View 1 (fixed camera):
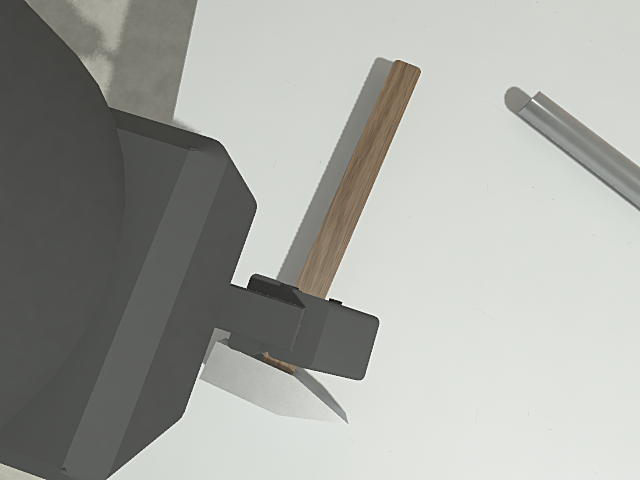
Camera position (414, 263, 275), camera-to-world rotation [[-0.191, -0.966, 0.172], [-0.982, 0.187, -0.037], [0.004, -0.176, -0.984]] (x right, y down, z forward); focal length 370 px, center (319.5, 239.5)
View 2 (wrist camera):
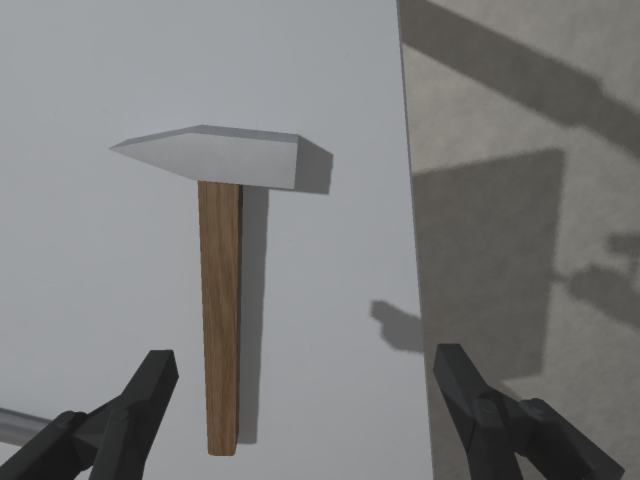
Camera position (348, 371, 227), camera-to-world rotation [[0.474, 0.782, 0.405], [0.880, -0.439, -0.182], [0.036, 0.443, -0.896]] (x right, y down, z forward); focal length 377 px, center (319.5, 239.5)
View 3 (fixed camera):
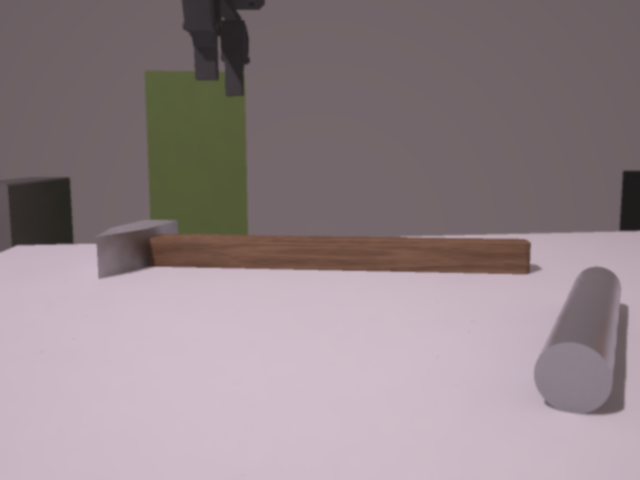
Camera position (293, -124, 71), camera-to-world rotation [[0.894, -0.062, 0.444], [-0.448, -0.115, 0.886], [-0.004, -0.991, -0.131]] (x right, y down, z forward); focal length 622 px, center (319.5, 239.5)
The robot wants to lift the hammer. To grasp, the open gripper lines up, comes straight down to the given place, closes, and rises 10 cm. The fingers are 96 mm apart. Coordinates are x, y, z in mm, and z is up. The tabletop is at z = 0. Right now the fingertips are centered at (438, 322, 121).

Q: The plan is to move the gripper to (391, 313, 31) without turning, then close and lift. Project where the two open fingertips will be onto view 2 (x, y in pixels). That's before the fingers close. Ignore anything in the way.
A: (158, 189) and (338, 188)

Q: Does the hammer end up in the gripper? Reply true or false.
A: false

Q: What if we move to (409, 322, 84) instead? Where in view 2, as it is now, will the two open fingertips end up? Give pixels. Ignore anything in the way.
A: (160, 255) and (385, 252)

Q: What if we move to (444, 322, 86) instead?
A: (207, 317) and (416, 313)

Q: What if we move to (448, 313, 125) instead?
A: (171, 400) and (426, 393)

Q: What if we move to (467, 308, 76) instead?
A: (216, 346) and (402, 342)

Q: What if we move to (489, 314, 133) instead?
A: (232, 477) and (470, 469)

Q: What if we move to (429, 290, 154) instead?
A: (34, 469) and (359, 459)

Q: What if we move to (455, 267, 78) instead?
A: (136, 364) and (323, 360)
